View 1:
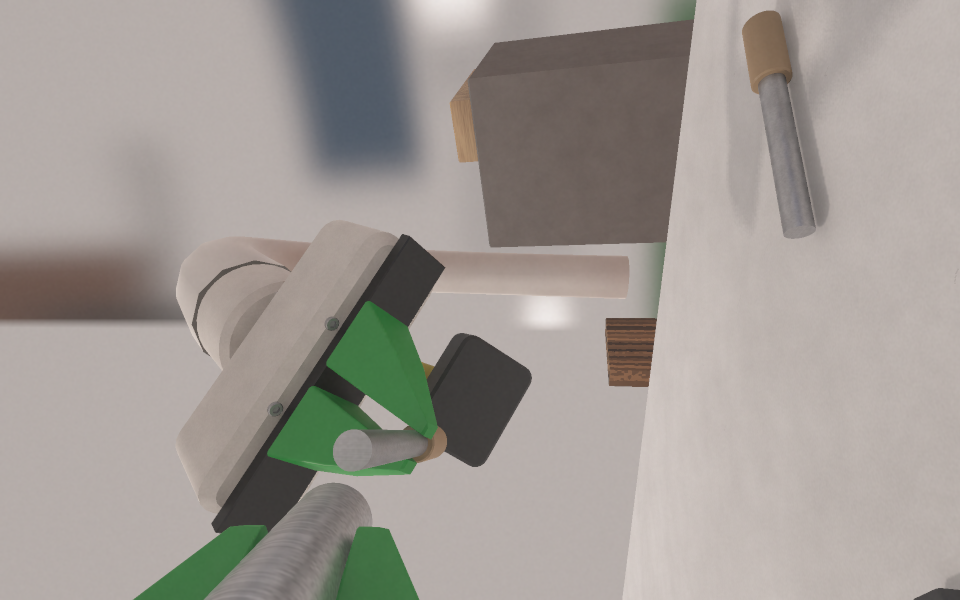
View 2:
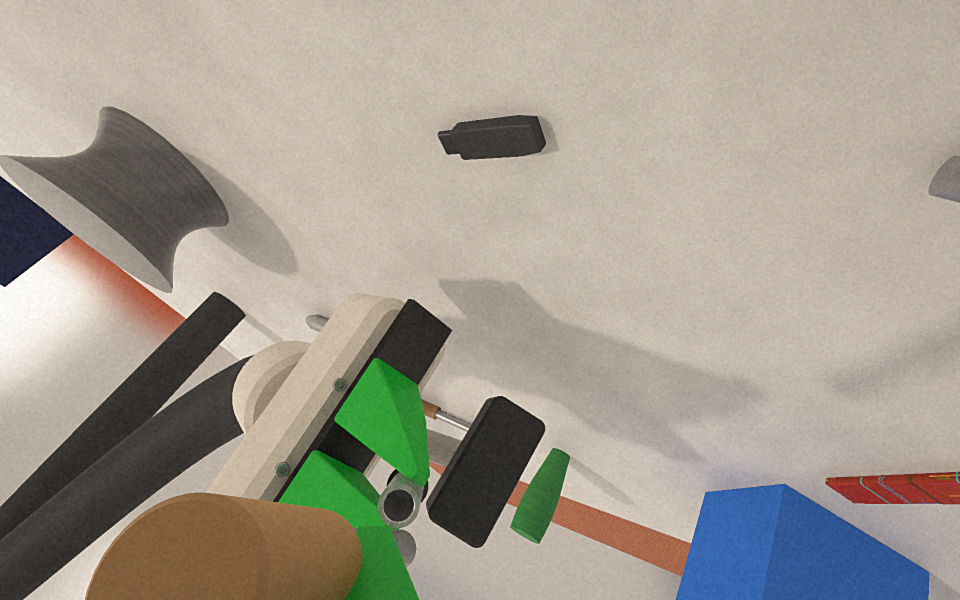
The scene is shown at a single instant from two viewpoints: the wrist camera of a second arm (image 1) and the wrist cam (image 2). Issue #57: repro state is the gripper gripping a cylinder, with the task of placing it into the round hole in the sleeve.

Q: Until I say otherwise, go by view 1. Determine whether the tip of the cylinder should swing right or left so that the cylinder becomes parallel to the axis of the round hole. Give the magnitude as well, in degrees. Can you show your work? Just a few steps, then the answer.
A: Tip at [352, 450]
50 mm back along its center line: [412, 443]
If it were straight, that would be at [391, 408]
The difference has a component of 22.3 px right
At about 3.44 px/mm, that's 22.3 / 3.44 = 6.5 mm
Its back end leans asin(6.5 / 50) = 7° that way, so its tip points left
Answer: Right, 7°
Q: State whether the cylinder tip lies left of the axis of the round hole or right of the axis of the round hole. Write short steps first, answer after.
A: Tip at [352, 450], round hole at [332, 523]
Gap along the axis ≈ 24.1 mm
Pushed straight in, it lands at [312, 492]
Its miss has a component of 20.4 px left
Scale that way ≈ 7.3 px/mm
Offset = 20.4 / 7.3 = 2.8 mm
Answer: Left
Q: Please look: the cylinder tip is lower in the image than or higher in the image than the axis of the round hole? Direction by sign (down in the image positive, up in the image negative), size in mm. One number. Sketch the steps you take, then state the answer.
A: Tip at [352, 450], round hole at [332, 523]
Gap along the axis ≈ 24.1 mm
Pushed straight in, it lands at [312, 492]
Its miss has a component of 30.5 px up in the image
Scale that way ≈ 7.4 px/mm
Offset = 30.5 / 7.4 = 4.1 mm
Answer: -4.1
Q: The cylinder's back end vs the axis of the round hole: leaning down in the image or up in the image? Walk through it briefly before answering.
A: Tip at [352, 450]
50 mm back along its center line: [412, 443]
If it were straight, that would be at [391, 408]
The difference has a component of 34.1 px down in the image
At about 3.47 px/mm, that's 34.1 / 3.47 = 9.8 mm
Its back end leans asin(9.8 / 50) = 11° that way, so its tip points up in the image
Answer: Down
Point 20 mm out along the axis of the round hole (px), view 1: [362, 479]
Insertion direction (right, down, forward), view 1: [0.04, -0.06, -1.00]
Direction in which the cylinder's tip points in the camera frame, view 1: [-0.09, -0.26, -0.96]
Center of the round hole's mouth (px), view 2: [398, 505]
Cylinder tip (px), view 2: [398, 549]
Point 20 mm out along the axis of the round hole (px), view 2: [391, 522]
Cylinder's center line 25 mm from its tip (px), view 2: [371, 554]
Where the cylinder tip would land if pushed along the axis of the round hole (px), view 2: [406, 524]
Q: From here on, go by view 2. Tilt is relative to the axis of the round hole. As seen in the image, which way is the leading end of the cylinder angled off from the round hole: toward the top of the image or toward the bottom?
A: bottom
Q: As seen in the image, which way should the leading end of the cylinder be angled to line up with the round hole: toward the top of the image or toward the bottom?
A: top
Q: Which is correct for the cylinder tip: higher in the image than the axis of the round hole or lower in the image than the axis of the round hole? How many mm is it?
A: Lower, 4.5 mm
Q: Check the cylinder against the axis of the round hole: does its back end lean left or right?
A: Left
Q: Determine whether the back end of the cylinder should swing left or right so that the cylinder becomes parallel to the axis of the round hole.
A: Right
